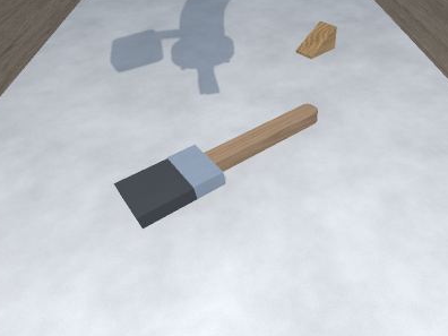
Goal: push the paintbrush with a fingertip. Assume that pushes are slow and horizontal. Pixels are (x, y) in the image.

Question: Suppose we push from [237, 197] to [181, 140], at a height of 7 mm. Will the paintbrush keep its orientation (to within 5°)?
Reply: No
